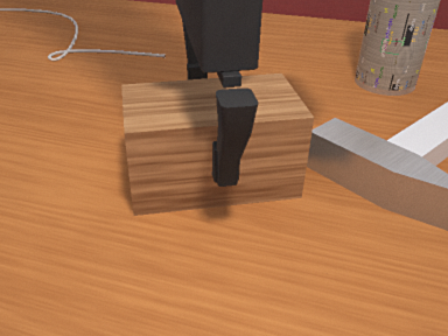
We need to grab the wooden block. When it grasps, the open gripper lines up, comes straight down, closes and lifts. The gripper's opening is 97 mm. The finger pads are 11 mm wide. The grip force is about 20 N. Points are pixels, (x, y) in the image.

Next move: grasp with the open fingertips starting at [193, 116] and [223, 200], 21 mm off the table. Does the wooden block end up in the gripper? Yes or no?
Yes
